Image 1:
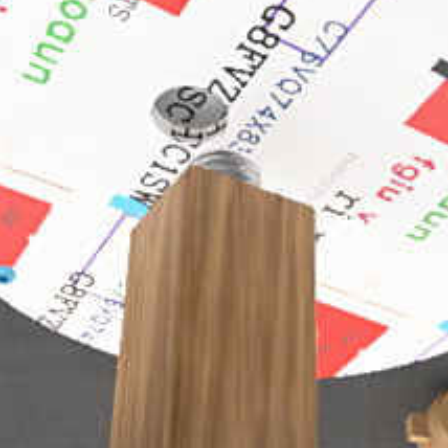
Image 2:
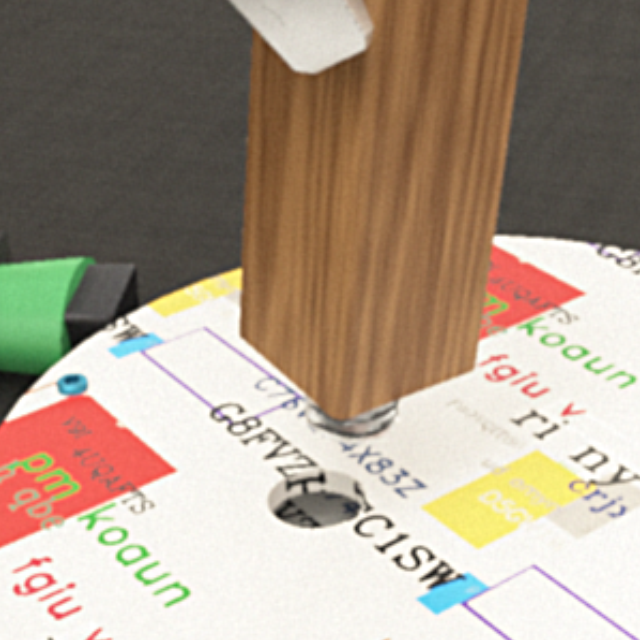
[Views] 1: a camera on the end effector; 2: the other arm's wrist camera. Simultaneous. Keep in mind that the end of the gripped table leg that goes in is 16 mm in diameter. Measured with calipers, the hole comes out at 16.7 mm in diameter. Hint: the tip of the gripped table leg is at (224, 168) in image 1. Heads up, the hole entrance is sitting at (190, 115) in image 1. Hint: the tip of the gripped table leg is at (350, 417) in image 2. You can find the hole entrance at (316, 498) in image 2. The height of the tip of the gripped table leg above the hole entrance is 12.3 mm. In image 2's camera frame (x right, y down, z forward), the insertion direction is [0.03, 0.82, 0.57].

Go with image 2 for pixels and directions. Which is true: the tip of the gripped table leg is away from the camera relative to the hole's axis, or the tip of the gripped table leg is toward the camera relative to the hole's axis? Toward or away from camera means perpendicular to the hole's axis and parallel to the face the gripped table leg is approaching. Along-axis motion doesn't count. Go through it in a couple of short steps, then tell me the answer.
Image 2: tip at (350, 417), hole at (316, 498)
Image 1: tip at (224, 168), hole at (190, 115)
Let g be the gap along the axis, d the offset away from image 2's camera, and s the offset to the right in image 2
s ≈ 6.4 mm
In image 2 it looks 12.9 mm out along the axis: 0.81 g + 0.59 d - 0.01 s = 12.9
In image 1 it looks 10.3 mm out along the axis: 0.69 g - 0.39 d + 0.62 s = 10.3
Solving: g = 12.2 mm, d = 5.3 mm
Final answer: away

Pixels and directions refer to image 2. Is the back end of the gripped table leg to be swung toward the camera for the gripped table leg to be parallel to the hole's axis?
no

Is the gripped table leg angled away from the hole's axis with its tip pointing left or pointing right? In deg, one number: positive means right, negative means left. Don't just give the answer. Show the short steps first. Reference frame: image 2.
Tip at (350, 417)
50 mm back along its center line: (376, 139)
If it were straight, that would be at (337, 131)
The difference has a component of 38.5 px right
At about 6.85 px/mm, that's 38.5 / 6.85 = 5.6 mm
Its back end leans asin(5.6 / 50) = 6° that way, so its tip points left
Final answer: -6
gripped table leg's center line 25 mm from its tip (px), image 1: (219, 271)
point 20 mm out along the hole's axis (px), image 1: (184, 183)
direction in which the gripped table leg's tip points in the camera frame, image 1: [-0.02, -0.83, 0.55]
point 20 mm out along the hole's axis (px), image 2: (310, 397)
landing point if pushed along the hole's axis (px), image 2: (353, 478)
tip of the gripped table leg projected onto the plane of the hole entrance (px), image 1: (226, 127)

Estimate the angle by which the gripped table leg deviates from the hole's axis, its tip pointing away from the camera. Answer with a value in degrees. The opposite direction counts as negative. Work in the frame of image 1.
-7
